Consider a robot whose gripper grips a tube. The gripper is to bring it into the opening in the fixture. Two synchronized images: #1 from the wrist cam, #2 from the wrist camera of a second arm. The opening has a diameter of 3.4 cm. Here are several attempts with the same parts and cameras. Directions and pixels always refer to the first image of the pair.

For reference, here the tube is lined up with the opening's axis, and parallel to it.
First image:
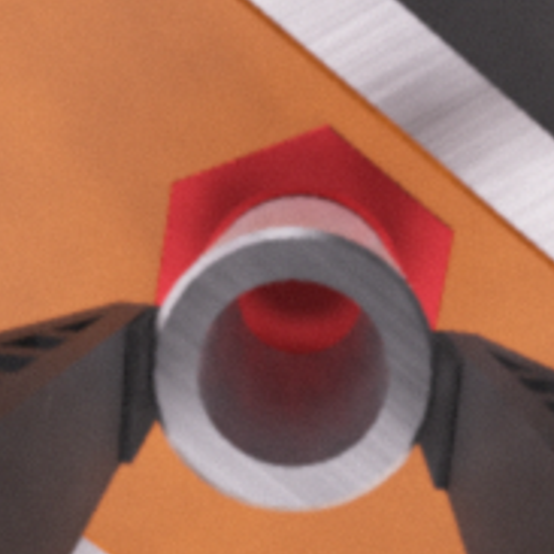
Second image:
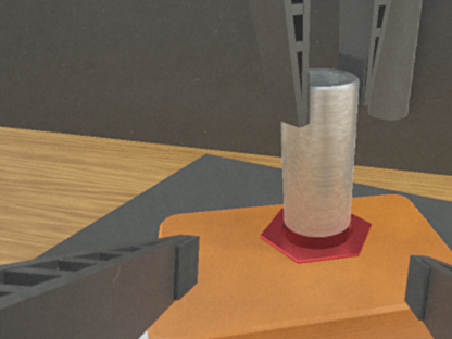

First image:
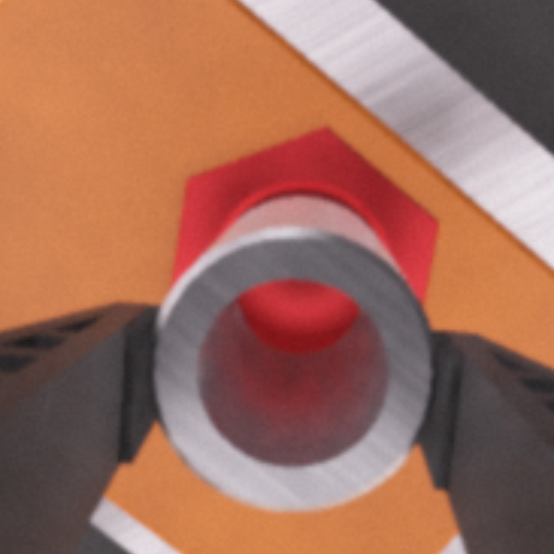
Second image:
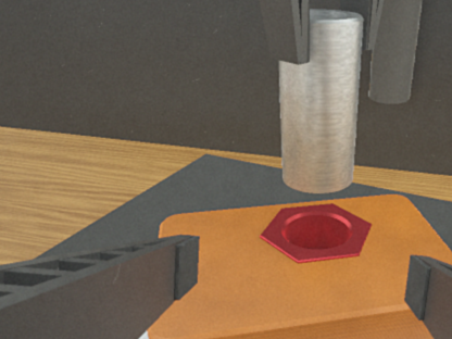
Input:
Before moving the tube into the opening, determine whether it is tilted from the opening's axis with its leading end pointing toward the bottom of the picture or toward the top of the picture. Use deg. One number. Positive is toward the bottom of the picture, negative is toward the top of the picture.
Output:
0
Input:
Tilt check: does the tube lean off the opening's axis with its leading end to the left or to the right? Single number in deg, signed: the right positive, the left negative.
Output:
0
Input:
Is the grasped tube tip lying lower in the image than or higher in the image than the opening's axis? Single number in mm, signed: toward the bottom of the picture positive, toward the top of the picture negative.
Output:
0.0
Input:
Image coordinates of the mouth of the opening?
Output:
x=302, y=273
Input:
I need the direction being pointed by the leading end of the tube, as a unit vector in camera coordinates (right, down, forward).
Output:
[-0.03, -0.18, 0.98]
